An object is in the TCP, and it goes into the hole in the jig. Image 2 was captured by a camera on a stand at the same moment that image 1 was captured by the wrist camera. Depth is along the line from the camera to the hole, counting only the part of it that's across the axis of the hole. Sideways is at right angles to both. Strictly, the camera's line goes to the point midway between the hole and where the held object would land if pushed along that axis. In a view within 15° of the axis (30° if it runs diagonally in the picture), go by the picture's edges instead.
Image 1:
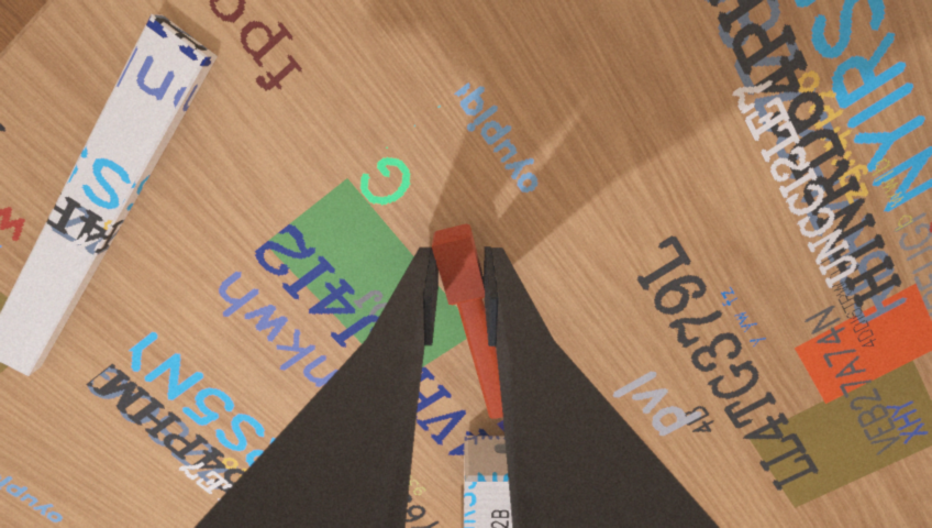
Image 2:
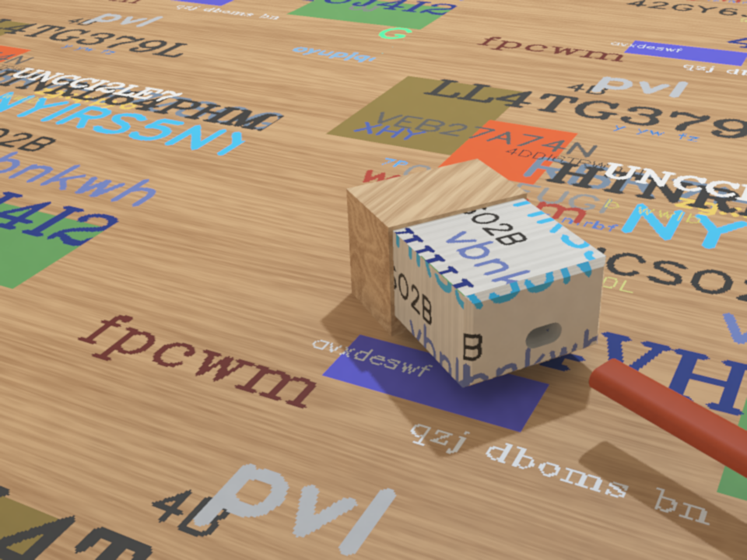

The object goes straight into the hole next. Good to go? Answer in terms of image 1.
No. Swing the object's back end 15° right, pivoting on its tip. Move the object 2 mm right. Then guide it straight in.
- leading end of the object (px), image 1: (500, 413)
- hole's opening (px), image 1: (505, 448)
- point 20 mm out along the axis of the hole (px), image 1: (508, 403)
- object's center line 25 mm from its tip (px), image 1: (484, 353)
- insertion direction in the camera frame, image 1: [-0.01, 0.92, 0.39]
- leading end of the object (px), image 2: (601, 372)
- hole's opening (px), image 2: (543, 335)
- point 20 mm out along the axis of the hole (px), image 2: (604, 388)
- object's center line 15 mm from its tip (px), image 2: (668, 409)
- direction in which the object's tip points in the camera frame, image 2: [-0.64, -0.39, 0.66]
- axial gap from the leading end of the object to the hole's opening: 16 mm
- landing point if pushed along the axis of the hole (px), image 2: (554, 331)
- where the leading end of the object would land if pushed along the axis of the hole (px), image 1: (498, 448)
